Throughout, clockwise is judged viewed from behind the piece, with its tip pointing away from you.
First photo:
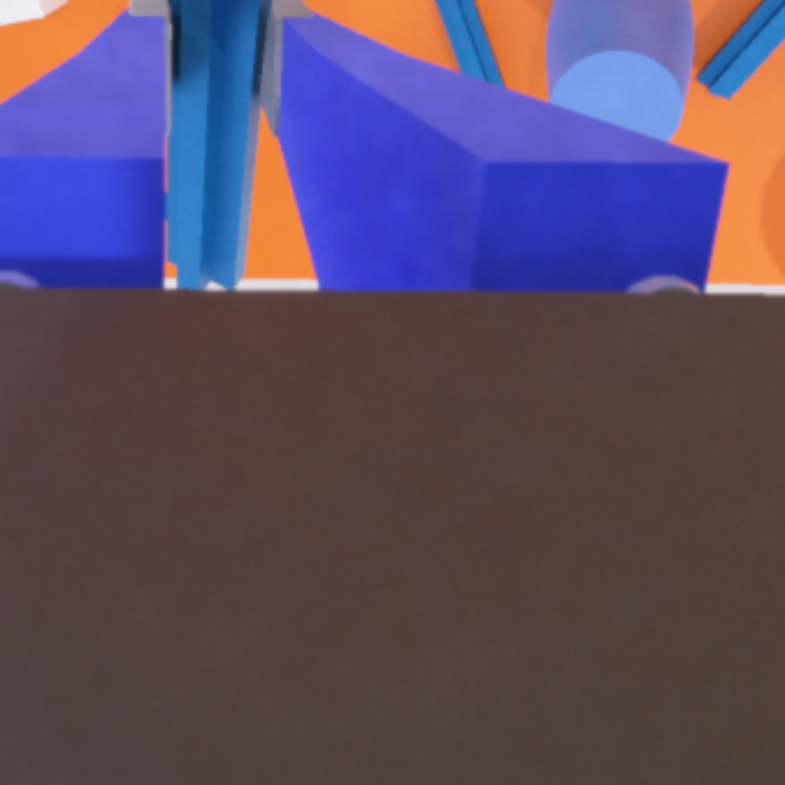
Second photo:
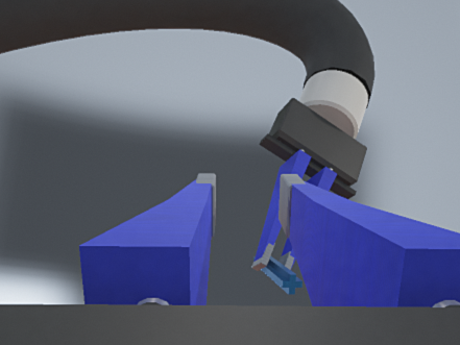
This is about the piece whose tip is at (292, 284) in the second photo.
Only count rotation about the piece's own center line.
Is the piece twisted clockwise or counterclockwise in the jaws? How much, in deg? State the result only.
Clockwise, 29 degrees
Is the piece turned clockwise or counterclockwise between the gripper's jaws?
Clockwise
